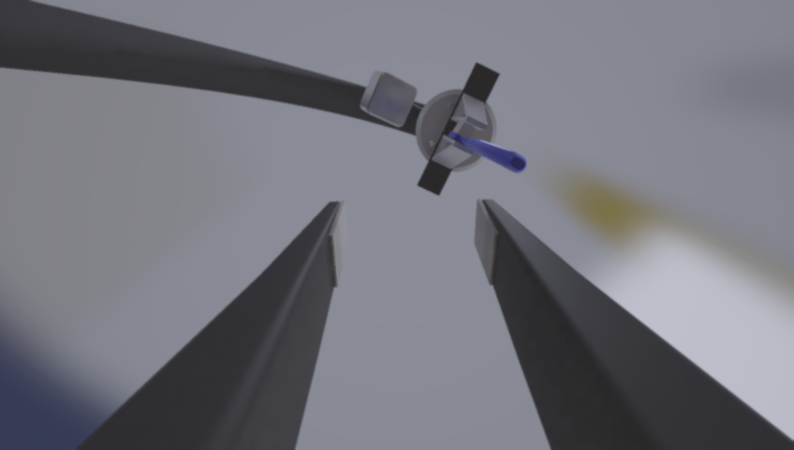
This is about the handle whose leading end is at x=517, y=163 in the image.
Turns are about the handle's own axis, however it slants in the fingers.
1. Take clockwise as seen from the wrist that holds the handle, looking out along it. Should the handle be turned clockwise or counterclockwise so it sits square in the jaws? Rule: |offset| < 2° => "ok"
clockwise
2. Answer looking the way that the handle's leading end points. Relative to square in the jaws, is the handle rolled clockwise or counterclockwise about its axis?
counterclockwise
